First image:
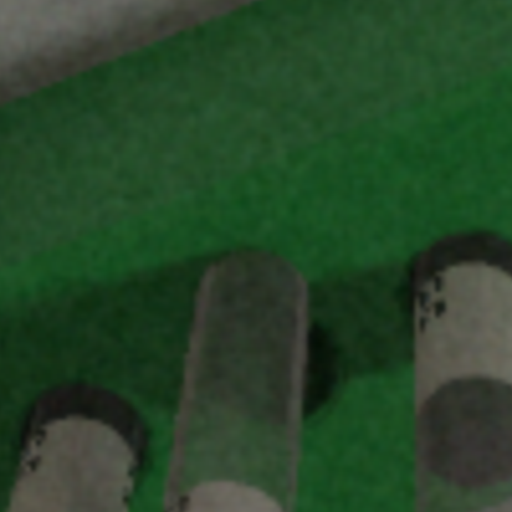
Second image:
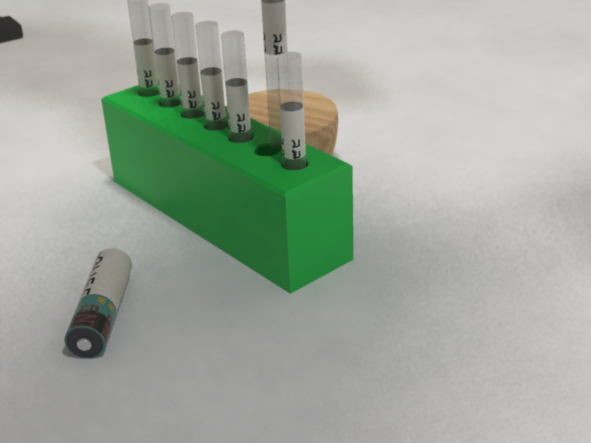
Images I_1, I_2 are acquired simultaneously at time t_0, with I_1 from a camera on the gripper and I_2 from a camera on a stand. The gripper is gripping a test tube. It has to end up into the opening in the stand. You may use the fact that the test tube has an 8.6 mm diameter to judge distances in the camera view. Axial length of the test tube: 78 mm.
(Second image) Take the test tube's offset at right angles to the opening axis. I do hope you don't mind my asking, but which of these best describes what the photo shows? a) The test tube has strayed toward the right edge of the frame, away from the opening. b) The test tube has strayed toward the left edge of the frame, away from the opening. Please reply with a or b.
a

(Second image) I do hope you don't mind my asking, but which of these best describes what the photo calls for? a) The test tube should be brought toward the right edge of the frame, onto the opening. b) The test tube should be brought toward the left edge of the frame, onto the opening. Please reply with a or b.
b

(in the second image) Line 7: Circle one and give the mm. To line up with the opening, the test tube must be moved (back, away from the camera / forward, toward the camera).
Forward, toward the camera, 3.1 mm

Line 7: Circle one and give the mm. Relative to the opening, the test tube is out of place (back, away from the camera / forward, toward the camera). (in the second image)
Back, away from the camera, 3.1 mm

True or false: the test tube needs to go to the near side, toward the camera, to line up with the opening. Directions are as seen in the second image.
True
